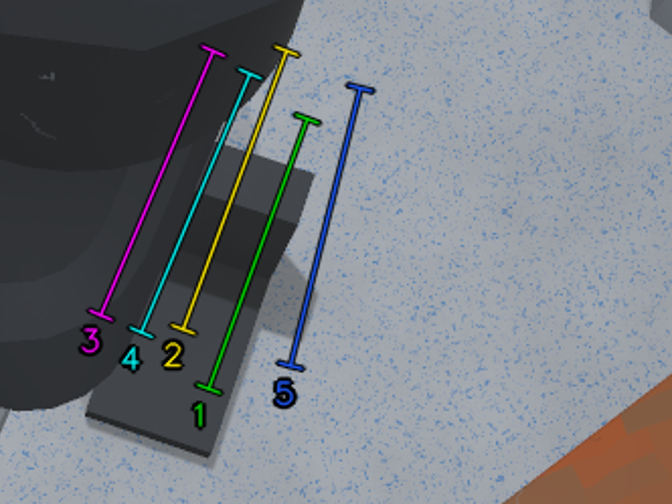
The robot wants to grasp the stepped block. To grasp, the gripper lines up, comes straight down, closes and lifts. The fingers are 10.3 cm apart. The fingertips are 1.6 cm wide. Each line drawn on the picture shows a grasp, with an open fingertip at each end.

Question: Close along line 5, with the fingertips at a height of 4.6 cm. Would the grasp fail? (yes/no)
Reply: yes
